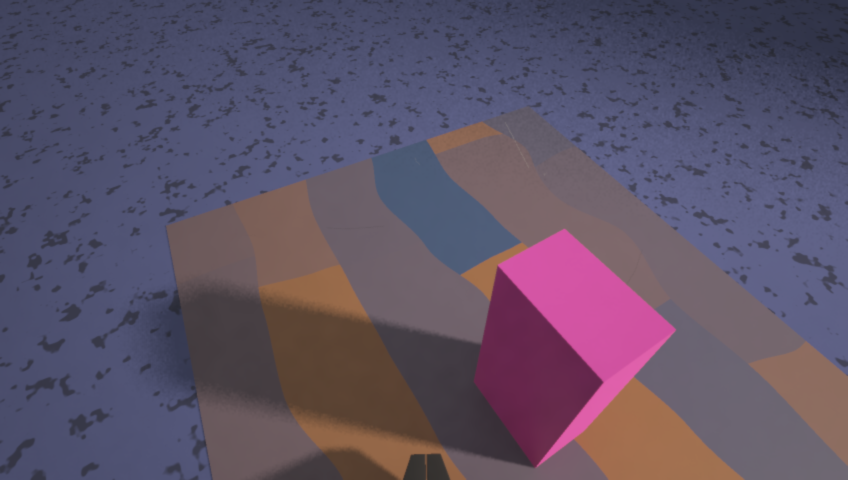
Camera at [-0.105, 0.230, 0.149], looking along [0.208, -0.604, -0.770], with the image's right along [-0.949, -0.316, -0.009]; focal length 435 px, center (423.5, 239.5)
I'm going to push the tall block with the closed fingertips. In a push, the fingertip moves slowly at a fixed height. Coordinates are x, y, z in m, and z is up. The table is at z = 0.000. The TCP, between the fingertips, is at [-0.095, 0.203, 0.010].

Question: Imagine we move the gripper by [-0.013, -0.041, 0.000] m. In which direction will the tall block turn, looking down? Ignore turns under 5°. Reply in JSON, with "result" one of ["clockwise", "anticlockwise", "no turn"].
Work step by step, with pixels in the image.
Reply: The push goes from [426, 469] to [500, 356].
In the image, it goes mostly up.
The center of mass is at [548, 362]. Projected to the push's height, it's at [532, 394].
The push's line passes left of the center of mass.
Pushing up, left of the center of mass, turns it clockwise.
Answer: {"result": "clockwise"}
